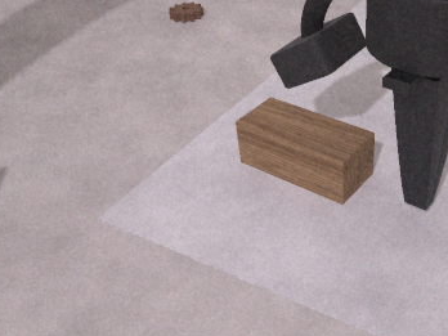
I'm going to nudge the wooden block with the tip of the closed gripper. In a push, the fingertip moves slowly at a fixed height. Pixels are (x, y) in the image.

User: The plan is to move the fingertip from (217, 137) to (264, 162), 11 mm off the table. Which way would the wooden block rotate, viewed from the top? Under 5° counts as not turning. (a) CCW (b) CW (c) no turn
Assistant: a
